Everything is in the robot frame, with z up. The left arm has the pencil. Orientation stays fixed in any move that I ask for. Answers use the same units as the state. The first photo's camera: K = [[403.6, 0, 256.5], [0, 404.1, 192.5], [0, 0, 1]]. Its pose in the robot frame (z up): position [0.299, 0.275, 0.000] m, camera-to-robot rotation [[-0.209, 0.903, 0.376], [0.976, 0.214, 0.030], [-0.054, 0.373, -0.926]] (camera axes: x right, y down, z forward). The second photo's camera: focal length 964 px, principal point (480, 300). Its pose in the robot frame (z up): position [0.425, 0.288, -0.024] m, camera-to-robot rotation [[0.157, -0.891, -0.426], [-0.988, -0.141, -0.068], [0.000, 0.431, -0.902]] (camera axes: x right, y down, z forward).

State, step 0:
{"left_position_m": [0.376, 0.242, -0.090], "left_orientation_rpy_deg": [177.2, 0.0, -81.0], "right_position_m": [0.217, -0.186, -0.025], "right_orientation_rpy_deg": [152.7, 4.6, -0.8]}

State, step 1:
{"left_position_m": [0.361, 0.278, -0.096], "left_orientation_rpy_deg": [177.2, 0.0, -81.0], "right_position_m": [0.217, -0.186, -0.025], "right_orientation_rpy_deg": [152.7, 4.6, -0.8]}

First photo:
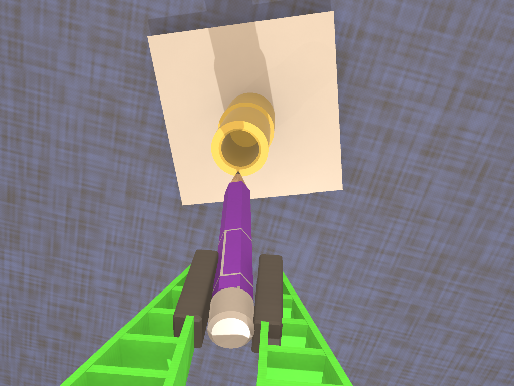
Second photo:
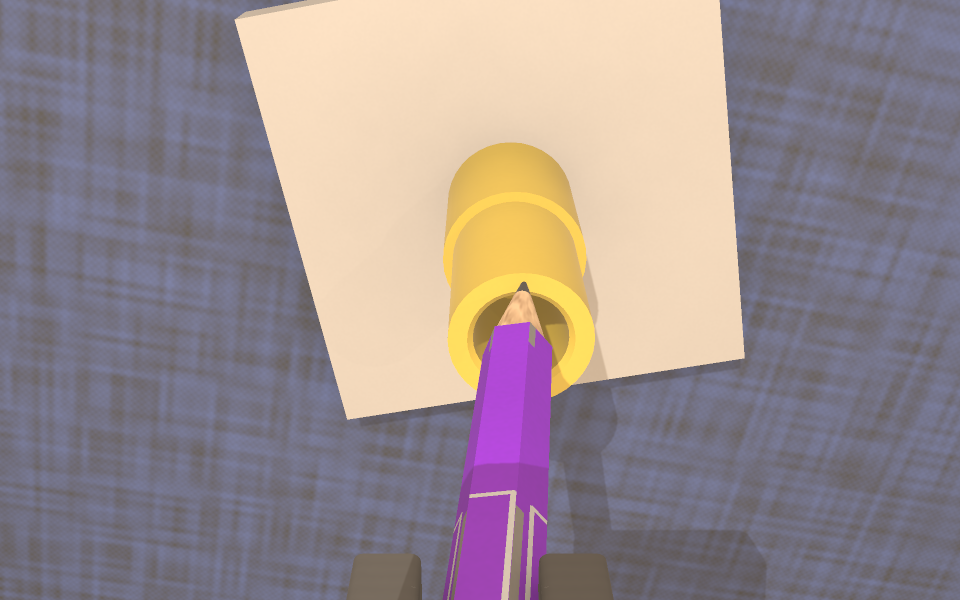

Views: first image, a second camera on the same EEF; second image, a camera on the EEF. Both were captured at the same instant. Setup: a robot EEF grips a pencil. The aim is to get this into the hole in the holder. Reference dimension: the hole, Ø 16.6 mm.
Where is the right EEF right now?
[0.217, -0.186, -0.025]
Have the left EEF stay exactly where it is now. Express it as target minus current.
[0.000, 0.000, 0.000]
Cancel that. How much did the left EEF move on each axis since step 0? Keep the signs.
[-0.015, 0.036, -0.006]
